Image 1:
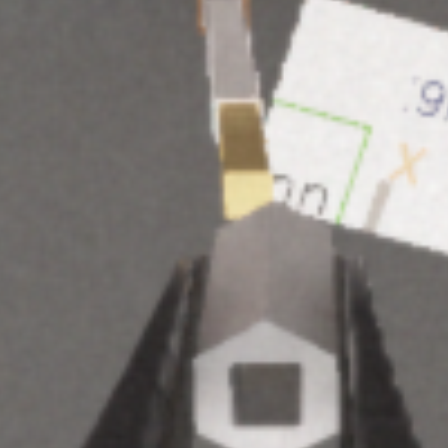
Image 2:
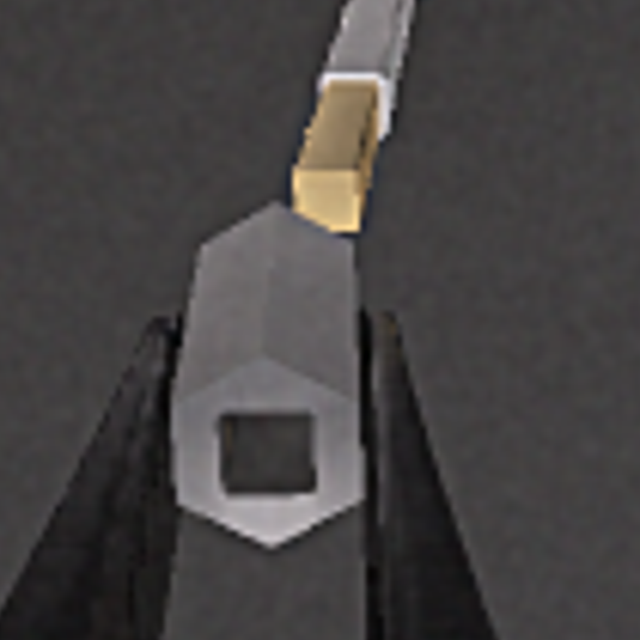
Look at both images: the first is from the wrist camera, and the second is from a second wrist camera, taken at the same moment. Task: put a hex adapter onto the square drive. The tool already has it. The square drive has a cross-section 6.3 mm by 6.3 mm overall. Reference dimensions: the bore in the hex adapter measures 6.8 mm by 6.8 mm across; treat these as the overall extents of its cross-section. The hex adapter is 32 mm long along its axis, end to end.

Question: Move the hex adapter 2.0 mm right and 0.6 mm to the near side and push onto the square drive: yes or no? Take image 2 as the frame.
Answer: No. Tilt the hex adapter's back end 5 degrees left, pivoting on its leading end. Then make that move, and guide it straight on.
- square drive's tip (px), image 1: [248, 195]
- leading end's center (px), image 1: [275, 258]
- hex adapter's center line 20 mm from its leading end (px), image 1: [270, 336]
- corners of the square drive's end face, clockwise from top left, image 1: [224, 173], [272, 171], [273, 216], [225, 218]
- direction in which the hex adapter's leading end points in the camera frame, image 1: [0.00, -0.28, 0.96]
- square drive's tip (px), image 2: [326, 200]
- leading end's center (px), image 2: [279, 283]
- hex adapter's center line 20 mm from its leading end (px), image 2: [272, 381]
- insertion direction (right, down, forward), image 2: [0.10, -0.28, 0.95]
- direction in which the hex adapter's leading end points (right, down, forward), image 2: [0.00, -0.28, 0.96]
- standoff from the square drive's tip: 21.8 mm
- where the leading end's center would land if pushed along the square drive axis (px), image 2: [305, 200]
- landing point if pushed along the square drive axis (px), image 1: [264, 194]
